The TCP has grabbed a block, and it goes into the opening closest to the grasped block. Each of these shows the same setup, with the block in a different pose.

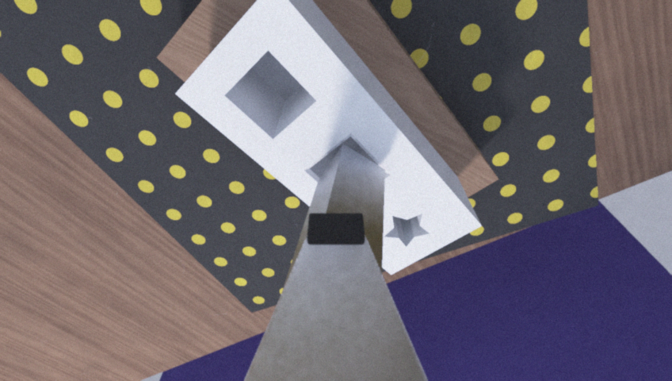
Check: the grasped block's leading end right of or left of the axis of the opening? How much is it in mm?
right, 1.8 mm
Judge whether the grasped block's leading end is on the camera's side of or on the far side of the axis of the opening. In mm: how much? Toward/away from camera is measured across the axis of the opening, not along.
camera's side, 1.7 mm
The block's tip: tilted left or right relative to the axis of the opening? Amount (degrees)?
right, 7°

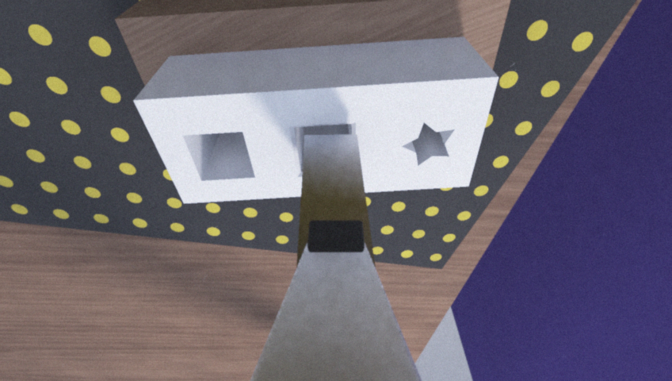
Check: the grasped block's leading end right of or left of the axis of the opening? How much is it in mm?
right, 3.0 mm
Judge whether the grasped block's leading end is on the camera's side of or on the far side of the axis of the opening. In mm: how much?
camera's side, 3.2 mm
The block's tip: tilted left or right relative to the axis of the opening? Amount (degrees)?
0°

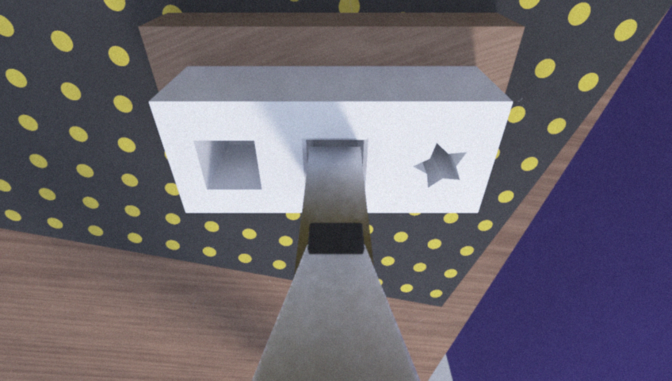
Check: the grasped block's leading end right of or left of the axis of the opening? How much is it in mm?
0.0 mm
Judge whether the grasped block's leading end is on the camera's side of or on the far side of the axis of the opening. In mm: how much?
0.0 mm
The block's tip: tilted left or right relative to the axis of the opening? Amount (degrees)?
0°

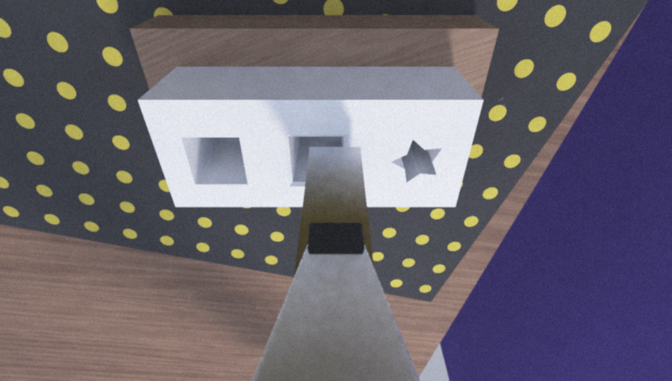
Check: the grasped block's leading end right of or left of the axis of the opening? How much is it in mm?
right, 9.4 mm
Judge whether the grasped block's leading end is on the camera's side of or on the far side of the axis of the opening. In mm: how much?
camera's side, 3.2 mm
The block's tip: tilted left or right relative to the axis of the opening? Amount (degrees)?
0°

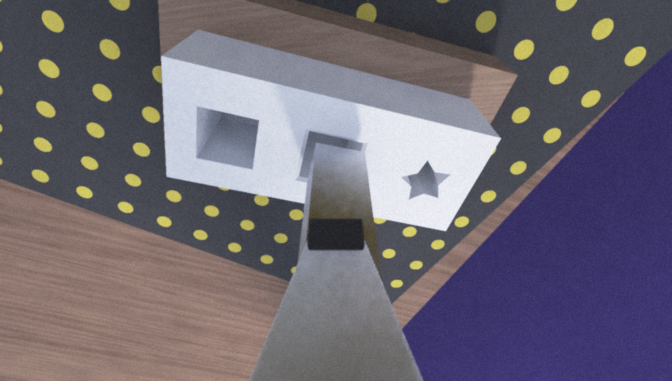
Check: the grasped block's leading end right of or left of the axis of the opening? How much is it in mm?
right, 2.6 mm
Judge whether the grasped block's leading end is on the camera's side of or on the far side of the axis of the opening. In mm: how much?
camera's side, 1.6 mm
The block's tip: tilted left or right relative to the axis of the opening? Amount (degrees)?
0°

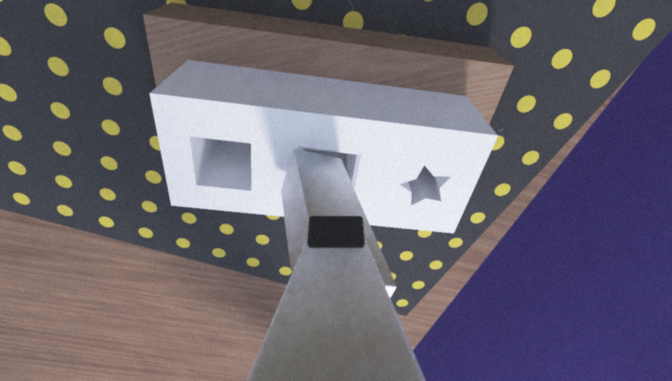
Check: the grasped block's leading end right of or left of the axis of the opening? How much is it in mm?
left, 8.0 mm
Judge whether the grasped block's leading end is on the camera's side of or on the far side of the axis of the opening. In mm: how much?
camera's side, 3.9 mm
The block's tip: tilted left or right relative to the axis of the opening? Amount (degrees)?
left, 11°
